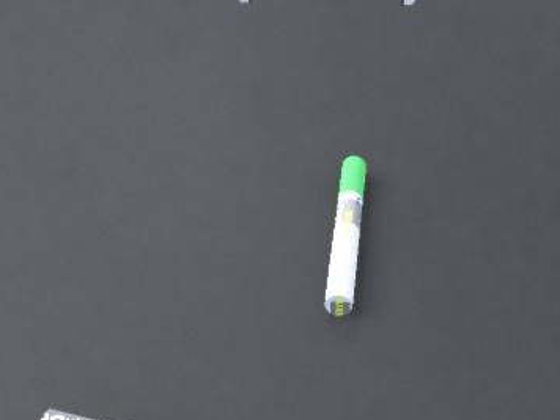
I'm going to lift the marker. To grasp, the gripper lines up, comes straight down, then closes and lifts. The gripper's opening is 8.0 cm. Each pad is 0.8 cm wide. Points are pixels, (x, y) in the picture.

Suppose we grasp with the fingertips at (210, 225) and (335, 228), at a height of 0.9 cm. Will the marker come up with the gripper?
No.
